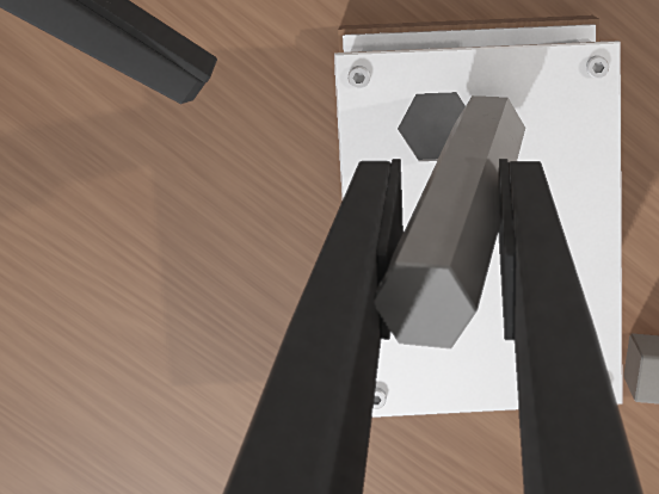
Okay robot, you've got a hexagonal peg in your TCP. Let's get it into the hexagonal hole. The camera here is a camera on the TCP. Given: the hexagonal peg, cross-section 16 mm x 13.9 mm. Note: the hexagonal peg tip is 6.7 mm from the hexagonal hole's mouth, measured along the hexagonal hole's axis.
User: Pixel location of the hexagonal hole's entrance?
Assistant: (437,127)

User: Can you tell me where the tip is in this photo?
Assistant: (490,125)

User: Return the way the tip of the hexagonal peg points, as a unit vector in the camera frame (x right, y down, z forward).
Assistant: [0.19, -0.28, 0.94]

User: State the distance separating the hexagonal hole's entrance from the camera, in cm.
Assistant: 21.0 cm

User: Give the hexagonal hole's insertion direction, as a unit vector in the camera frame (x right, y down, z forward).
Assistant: [-0.03, -0.15, 0.99]

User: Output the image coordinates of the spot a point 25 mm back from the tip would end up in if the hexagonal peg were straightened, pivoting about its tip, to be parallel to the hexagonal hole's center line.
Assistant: (501,156)

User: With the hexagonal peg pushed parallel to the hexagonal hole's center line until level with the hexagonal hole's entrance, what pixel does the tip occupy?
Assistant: (487,118)

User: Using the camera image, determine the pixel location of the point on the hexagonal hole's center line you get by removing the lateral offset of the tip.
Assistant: (438,134)

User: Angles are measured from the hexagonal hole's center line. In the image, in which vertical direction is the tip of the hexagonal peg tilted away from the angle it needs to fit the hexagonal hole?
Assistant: Up

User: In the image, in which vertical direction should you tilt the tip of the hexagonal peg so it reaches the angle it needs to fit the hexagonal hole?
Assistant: Down

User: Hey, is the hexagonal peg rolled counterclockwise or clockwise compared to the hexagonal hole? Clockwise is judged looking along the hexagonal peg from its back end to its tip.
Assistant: Clockwise

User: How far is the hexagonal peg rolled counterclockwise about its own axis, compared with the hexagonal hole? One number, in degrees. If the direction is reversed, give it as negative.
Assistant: -2

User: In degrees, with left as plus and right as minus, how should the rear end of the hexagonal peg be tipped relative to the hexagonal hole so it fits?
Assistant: -13°

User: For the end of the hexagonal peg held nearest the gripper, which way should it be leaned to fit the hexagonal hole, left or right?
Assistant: right

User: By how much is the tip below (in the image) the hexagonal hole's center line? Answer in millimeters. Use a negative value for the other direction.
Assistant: -2.0

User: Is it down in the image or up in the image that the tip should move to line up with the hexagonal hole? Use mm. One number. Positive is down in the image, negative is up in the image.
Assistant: 2.0
